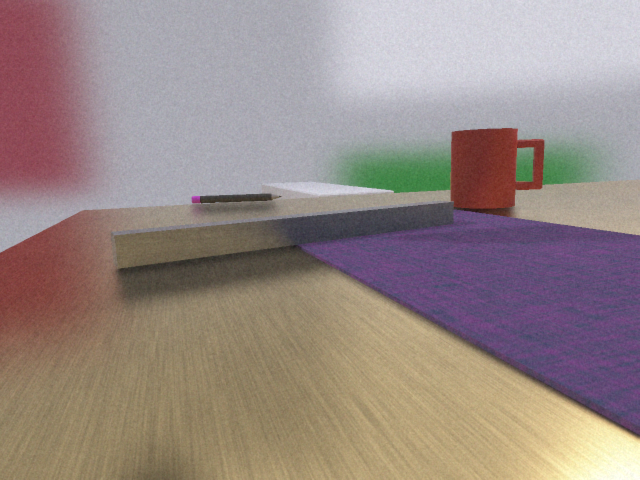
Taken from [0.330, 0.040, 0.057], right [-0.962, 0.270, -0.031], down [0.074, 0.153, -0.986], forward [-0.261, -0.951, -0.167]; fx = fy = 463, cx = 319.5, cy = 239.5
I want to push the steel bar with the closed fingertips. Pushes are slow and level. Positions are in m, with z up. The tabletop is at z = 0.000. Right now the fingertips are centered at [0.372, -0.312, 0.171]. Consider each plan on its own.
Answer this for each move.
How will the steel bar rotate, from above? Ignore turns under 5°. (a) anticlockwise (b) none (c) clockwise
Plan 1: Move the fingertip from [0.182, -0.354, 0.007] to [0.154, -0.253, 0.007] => c
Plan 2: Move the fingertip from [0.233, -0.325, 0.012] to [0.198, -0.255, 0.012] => c
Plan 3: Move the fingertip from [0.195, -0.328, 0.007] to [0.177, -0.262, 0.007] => c
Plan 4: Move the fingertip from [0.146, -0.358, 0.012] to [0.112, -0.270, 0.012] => c
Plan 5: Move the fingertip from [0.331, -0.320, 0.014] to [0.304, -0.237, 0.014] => a
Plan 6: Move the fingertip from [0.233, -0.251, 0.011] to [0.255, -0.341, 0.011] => a
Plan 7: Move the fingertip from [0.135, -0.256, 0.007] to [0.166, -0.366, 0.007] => a
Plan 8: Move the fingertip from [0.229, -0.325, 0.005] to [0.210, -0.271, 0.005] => c
